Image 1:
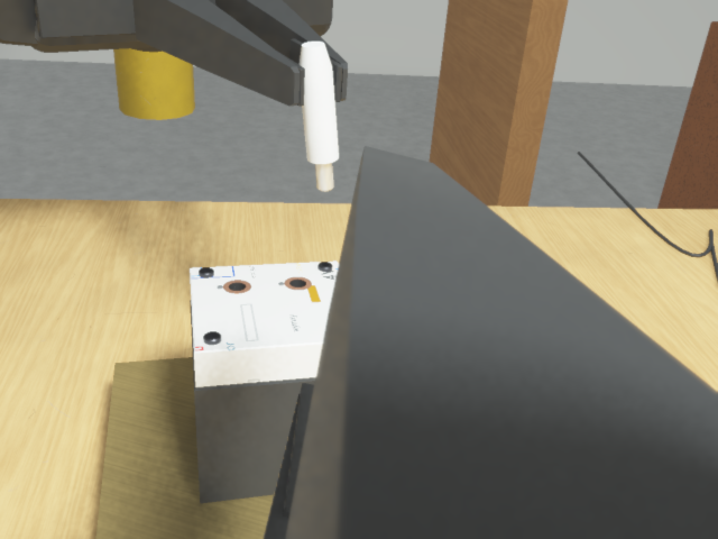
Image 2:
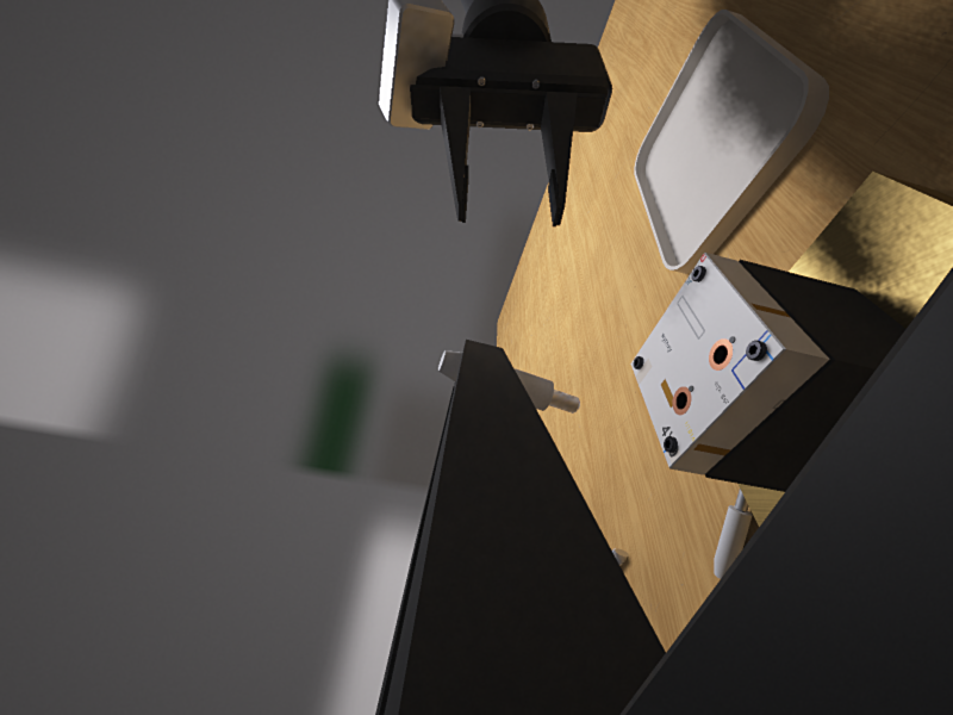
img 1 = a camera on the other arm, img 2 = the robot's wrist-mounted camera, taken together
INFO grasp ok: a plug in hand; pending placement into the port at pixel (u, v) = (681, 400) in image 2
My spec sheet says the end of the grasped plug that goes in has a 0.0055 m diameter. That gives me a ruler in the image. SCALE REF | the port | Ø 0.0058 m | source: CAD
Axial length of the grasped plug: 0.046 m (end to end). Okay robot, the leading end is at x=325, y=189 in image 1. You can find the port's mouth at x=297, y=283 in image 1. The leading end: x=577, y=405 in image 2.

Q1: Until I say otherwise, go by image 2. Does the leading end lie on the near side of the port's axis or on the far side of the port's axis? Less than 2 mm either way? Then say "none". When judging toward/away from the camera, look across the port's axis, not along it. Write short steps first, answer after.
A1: Image 2: leading end at x=577, y=405, port at x=681, y=400
Image 1: leading end at x=325, y=189, port at x=297, y=283
Let g be the gap along the axis, d the offset away from image 2's camera, and s the offset downward in image 2
s ≈ 8.4 mm
In image 2 it looks 29.2 mm out along the axis: 0.83 g + 0.56 d - 0.02 s = 29.2
In image 1 it looks 30.9 mm out along the axis: 0.87 g - 0.3 d + 0.39 s = 30.9
Solving: g = 33.0 mm, d = 3.6 mm
Answer: far side
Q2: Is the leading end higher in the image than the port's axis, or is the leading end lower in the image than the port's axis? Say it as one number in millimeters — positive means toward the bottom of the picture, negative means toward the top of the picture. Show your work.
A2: Leading end at x=577, y=405, port at x=681, y=400
Gap along the axis ≈ 33.1 mm
Pushed straight in, it lands at x=670, y=424
Its miss has a component of 25.4 px toward the bottom of the picture
Scale that way ≈ 3.03 px/mm
Offset = 25.4 / 3.03 = 8.4 mm
Answer: 8.4
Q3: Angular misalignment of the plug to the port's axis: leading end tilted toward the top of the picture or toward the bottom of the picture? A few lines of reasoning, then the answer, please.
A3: Leading end at x=577, y=405
30 mm back along its center line: x=491, y=377
If it were straight, that would be at x=487, y=388
The difference has a component of 11.5 px toward the top of the picture
At about 3.2 px/mm, that's 11.5 / 3.2 = 3.6 mm
Its back end leans asin(3.6 / 30) = 7° that way, so its leading end points toward the bottom of the picture
Answer: down
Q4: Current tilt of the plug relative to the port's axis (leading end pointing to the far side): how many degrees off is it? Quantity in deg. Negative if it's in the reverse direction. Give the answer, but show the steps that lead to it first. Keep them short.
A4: If it were straight, the plug would be seen about 68° from end-on
It's seen about 64° from end-on
Its back end leans 68 - 64 = 4° to the near side, so its leading end points to the far side
Answer: 4
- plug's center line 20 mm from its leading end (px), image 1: x=320, y=130
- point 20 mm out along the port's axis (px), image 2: x=624, y=389
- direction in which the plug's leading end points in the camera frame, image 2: [0.93, 0.32, 0.18]
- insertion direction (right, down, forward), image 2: [0.97, 0.20, 0.12]
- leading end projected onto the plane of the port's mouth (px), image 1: x=321, y=277
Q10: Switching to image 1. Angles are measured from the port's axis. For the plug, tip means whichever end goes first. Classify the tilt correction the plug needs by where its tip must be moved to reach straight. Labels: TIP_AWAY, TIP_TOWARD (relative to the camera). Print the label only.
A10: TIP_TOWARD
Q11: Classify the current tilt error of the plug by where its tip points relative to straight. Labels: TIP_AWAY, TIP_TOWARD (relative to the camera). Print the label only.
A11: TIP_AWAY
